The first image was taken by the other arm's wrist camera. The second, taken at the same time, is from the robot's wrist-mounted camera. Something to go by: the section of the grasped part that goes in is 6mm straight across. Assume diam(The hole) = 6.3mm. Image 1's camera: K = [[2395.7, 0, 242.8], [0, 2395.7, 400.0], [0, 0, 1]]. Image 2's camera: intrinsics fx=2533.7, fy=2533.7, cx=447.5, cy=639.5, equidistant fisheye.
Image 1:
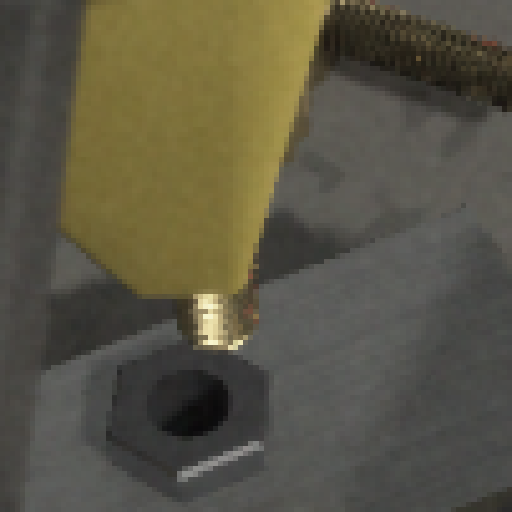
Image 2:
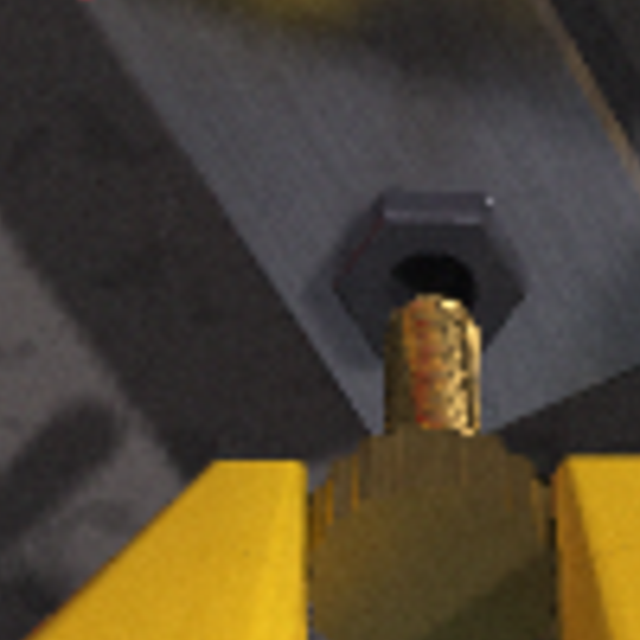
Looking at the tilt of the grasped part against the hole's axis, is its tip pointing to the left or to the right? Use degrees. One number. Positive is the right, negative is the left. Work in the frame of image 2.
0
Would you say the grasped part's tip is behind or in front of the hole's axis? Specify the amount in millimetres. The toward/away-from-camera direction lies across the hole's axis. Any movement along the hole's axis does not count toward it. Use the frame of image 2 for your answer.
2.7 mm in front
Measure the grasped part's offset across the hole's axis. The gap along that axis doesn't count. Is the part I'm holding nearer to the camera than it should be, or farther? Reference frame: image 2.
It's nearer than it should be.
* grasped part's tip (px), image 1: [218, 320]
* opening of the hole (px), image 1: [188, 403]
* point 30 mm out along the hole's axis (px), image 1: [156, 124]
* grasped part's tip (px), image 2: [430, 334]
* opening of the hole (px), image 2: [430, 291]
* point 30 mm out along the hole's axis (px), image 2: [432, 559]
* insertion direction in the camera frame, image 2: [-0.01, -0.63, 0.78]
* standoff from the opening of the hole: 9.9 mm
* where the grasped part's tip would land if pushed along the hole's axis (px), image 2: [430, 256]
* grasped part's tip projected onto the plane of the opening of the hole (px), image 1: [225, 403]
